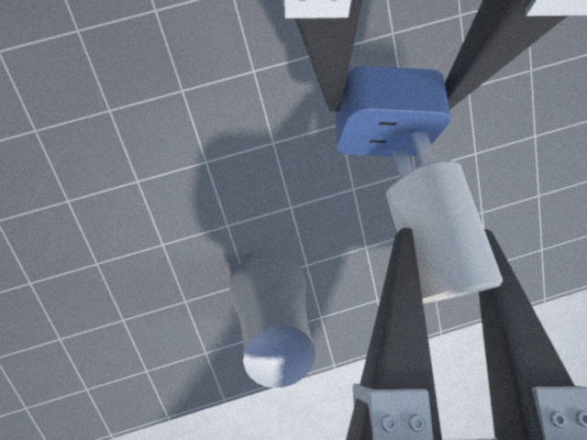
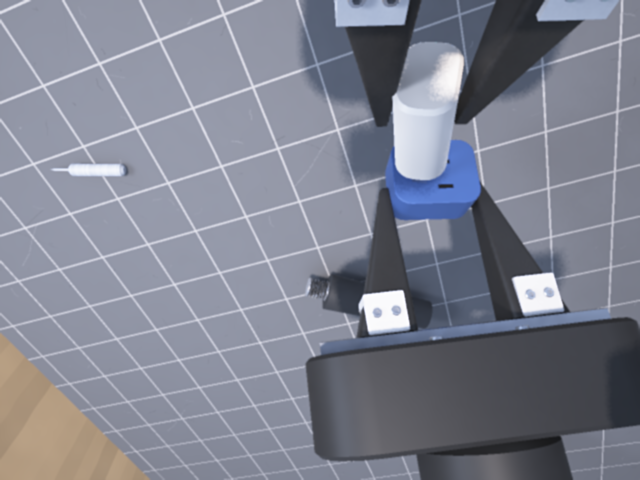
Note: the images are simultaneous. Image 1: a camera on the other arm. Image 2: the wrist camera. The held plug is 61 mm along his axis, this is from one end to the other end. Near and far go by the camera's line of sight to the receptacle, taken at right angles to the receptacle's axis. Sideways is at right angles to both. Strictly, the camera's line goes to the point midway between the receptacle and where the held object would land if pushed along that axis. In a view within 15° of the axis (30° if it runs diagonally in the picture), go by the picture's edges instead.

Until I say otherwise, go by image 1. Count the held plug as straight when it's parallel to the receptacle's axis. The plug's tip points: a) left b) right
a

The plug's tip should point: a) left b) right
b

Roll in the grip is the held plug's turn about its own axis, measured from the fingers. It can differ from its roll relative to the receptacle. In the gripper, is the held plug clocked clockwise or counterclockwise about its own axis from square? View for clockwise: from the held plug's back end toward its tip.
Clockwise

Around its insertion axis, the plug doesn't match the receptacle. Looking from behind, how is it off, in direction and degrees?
Clockwise by 15°

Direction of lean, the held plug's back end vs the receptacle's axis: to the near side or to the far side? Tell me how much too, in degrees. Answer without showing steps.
4 degrees to the far side

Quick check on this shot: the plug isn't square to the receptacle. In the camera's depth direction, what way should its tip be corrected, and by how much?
Away from the camera, 4°

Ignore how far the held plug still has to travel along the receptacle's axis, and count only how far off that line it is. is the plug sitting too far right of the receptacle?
yes

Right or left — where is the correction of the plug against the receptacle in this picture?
Left

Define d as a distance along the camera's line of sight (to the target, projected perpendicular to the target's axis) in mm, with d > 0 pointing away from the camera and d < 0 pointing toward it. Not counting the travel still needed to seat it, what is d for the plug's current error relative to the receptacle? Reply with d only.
5

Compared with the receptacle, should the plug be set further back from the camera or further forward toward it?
Further forward
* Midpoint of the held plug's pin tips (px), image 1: (408, 141)
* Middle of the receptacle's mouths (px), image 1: (382, 132)
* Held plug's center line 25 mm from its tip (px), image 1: (427, 199)
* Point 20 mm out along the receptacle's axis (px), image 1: (387, 179)
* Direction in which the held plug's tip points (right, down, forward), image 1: [-0.19, -0.93, 0.31]
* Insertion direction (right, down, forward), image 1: [-0.01, -0.94, 0.34]
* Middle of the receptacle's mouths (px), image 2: (444, 173)
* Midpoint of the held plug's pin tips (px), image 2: (421, 169)
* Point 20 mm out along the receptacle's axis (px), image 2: (457, 149)
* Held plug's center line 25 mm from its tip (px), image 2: (423, 138)
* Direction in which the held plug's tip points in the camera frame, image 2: [0.19, 0.34, 0.92]
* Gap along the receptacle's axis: 0.002 m
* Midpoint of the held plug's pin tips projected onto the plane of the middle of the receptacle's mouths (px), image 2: (420, 171)
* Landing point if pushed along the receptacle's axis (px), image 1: (407, 136)
